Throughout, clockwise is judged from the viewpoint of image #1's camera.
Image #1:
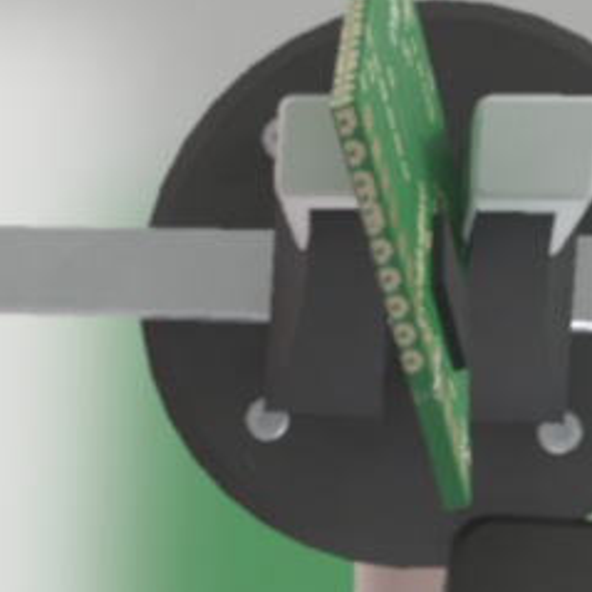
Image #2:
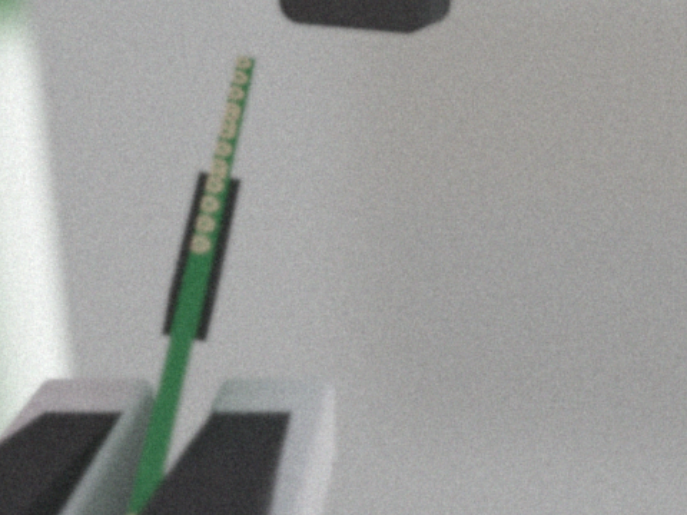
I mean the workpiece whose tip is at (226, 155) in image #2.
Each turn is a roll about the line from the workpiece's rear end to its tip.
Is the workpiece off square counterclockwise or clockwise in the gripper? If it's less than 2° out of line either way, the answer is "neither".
counterclockwise
